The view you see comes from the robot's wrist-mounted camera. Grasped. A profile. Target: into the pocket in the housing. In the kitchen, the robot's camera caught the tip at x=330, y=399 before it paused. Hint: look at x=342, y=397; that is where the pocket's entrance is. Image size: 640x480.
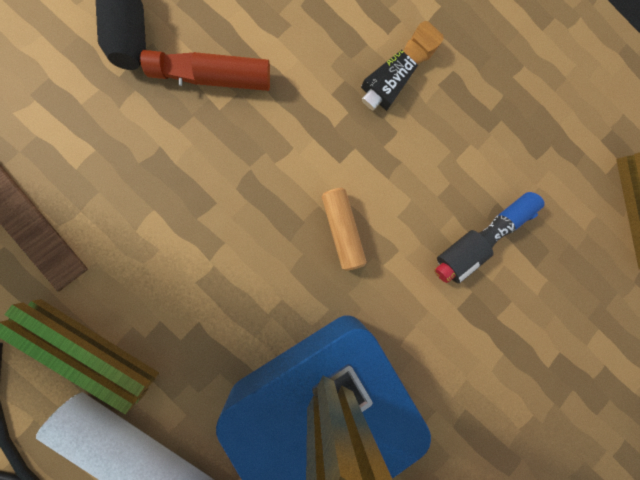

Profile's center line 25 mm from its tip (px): x=335, y=425
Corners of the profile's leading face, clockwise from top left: x=322, y=375, x=352, y=391, x=337, y=425, x=307, y=407
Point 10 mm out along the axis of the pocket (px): x=346, y=409
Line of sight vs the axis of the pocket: 28.5°
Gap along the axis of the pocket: 1.9 mm
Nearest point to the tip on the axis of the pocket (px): x=343, y=399
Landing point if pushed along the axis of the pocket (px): x=329, y=397
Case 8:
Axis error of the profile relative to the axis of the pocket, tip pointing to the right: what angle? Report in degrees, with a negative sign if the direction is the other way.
0.6
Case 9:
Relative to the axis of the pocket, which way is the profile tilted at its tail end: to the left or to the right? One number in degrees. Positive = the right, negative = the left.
-0.6
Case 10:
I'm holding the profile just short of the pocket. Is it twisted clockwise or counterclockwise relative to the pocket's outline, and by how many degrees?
Counterclockwise, 31.3 degrees.
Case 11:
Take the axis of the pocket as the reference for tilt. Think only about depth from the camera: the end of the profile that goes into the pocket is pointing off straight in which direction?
Away from the camera
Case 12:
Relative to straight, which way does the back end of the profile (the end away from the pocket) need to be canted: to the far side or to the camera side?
Far side
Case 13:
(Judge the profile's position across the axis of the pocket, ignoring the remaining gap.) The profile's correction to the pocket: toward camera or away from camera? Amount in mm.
Away from camera, 1.9 mm.
